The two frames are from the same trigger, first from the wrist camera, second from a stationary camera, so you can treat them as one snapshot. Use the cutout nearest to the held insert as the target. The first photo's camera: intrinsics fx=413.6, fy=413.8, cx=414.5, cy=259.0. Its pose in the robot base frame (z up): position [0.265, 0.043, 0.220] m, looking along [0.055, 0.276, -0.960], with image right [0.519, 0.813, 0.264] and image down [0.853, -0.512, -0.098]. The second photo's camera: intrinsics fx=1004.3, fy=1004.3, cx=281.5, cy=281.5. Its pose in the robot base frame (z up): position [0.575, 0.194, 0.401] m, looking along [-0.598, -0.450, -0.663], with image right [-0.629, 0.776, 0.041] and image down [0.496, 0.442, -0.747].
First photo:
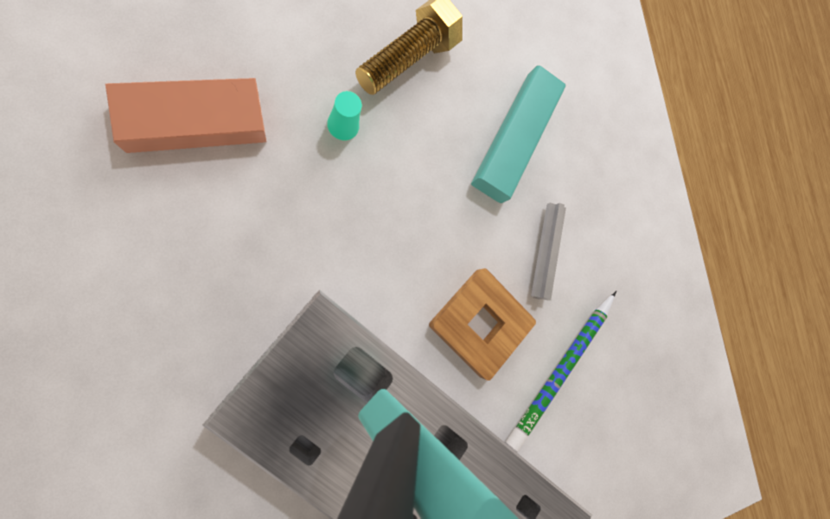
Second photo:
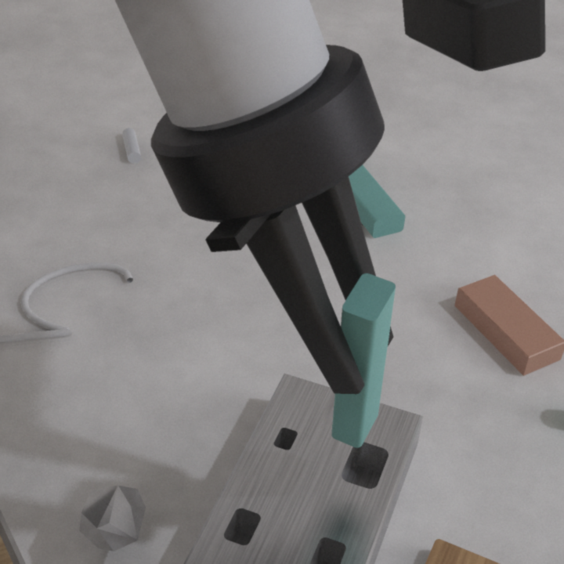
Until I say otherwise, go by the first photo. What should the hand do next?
Swing the held insert's rear end 3.7° left and 2.9° toward the top of the picture, pivoting on its leading end. Turn it 5.7° counterclockwise, as seen from its rear end. Shift the held insert 4.4 mm left and 10.6 mm toward the top of the picture. Then slide it straight in.

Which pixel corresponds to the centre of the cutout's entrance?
(363, 375)

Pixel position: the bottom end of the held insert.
(389, 420)

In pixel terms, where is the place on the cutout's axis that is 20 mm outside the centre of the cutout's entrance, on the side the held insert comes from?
(370, 383)

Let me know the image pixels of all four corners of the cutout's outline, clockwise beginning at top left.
(354, 343), (396, 377), (372, 408), (330, 374)

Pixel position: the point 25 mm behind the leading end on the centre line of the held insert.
(410, 445)

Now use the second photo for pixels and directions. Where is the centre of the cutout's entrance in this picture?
(365, 464)

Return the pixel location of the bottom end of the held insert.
(355, 424)

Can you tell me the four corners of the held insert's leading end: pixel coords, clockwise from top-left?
(350, 400), (379, 412), (359, 449), (329, 436)

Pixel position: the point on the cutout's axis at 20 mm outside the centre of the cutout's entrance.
(369, 437)

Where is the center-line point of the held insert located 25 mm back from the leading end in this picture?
(358, 389)

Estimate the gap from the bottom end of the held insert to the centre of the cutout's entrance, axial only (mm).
37.6

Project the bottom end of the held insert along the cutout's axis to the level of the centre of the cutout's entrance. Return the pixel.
(347, 477)

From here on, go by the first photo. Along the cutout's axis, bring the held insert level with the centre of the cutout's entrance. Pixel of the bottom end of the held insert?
(373, 398)

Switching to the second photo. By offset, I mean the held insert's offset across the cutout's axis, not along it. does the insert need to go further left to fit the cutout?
no

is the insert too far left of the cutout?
yes
